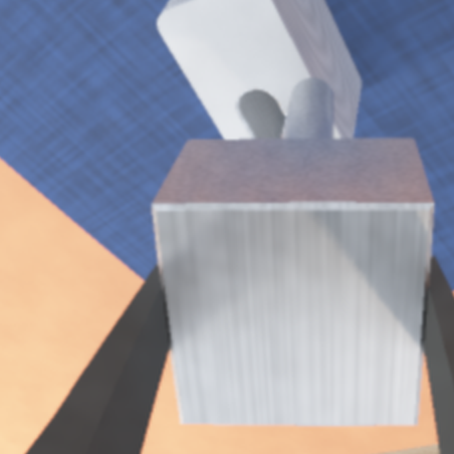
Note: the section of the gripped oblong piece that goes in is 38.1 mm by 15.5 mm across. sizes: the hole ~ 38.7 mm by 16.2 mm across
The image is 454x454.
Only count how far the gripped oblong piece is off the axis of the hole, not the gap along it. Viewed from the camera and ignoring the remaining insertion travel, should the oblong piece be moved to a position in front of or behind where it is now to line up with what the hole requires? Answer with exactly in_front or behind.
behind
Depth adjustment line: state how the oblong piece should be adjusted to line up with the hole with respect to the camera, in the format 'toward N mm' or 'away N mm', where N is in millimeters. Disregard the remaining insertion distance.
away 17.2 mm
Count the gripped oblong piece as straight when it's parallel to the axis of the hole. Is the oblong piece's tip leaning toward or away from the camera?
It's leaning away from the camera.
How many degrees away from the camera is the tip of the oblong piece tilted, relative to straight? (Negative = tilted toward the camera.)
20°
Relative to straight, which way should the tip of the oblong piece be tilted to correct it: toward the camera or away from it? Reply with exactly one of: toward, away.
toward
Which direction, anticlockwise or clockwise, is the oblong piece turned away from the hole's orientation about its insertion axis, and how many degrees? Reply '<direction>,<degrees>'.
clockwise,21
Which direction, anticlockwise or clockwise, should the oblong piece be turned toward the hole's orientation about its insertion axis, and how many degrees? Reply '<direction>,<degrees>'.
anticlockwise,21
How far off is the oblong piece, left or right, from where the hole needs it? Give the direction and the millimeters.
15.0 mm right
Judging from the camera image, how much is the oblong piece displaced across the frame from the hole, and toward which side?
15.0 mm toward the right
